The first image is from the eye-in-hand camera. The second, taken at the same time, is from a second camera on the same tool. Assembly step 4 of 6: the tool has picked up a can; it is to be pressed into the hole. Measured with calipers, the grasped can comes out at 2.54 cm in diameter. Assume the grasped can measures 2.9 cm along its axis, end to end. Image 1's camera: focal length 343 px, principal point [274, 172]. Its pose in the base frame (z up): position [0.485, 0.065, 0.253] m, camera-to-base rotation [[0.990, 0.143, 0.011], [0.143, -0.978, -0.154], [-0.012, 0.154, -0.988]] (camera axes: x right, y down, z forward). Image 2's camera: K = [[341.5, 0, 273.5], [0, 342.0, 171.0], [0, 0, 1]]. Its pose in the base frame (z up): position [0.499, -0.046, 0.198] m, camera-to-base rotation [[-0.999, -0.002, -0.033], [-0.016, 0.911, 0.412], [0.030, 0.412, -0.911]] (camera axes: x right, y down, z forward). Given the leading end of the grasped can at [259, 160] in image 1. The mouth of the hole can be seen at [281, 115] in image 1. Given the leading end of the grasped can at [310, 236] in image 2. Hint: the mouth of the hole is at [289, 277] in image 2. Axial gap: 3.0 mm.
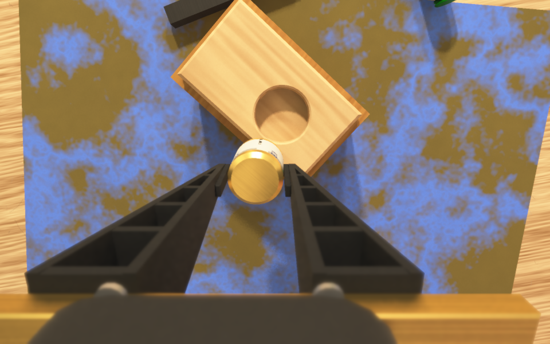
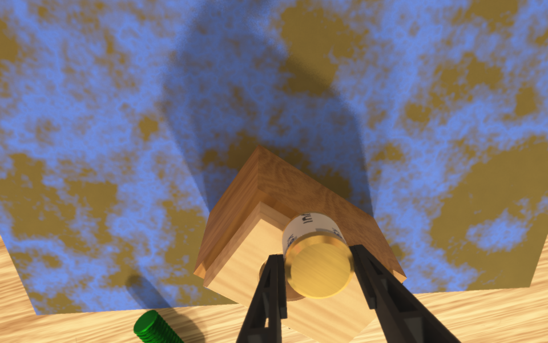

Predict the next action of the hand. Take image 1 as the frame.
Tilt the can's back end 11° up in the image, pivoting on its leading end. Shift the can 12 mm right and 24 mm up in the image. Then guide it straight in.

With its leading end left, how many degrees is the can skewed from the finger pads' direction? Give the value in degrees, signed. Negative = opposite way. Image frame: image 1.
-2
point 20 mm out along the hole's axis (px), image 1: [282, 114]
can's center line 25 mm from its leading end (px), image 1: [255, 177]
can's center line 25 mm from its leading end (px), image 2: [319, 265]
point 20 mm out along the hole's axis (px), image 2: [292, 309]
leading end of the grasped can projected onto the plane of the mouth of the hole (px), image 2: [309, 232]
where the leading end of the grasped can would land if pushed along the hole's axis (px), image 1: [259, 160]
